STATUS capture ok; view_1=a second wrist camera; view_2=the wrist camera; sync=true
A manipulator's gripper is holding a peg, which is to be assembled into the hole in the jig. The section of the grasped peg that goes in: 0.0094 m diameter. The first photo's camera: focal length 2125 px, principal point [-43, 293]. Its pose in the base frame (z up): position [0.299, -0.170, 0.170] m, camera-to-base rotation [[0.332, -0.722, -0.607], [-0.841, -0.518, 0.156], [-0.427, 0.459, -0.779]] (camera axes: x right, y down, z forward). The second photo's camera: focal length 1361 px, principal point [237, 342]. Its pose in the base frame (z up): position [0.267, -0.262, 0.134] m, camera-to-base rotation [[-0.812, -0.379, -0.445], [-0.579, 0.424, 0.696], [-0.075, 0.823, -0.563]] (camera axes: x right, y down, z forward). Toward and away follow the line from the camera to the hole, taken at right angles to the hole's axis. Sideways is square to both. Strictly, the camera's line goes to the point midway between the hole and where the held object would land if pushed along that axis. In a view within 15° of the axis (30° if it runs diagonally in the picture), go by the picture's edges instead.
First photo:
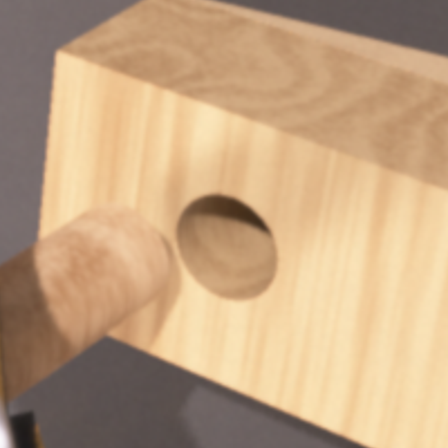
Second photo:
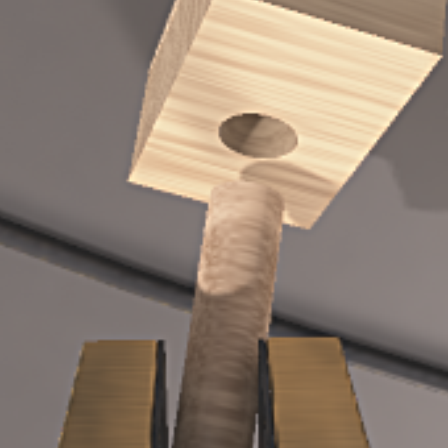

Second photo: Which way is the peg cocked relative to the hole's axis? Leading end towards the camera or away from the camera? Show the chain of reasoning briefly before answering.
If it were straight, the peg would be seen about 60° from end-on
It's seen about 63° from end-on
Its rear end leans 63 - 60 = 3° away from the camera, so its leading end points towards the camera
So: Towards

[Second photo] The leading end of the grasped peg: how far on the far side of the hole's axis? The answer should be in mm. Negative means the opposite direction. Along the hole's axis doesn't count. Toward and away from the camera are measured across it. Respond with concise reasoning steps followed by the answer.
The second photo: leading end at [247, 199], hole at [258, 136]
The first photo: leading end at [122, 254], hole at [226, 247]
Let g be the gap along the axis, d the offset away from the second photo's camera, and s the offset to the right in the second photo
s ≈ -0.2 mm
In the second photo it looks 7.8 mm out along the axis: 0.84 g + 0.54 d = 7.8
In the first photo it looks -5.0 mm across the axis (down is positive): -0.65 d + 0.76 s = -5.0
Solving: g = 4.5 mm, d = 7.5 mm
So: +7.5
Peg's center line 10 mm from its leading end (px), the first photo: [50, 301]
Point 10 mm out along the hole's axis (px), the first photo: [165, 296]
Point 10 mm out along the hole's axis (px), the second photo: [247, 207]
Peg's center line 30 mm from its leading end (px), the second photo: [215, 426]
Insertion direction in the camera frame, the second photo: [0.13, -0.90, 0.41]
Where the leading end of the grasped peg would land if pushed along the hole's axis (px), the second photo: [251, 168]
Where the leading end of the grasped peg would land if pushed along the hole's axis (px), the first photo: [149, 233]

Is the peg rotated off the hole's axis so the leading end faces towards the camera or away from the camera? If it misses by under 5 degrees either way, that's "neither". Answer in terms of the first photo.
neither
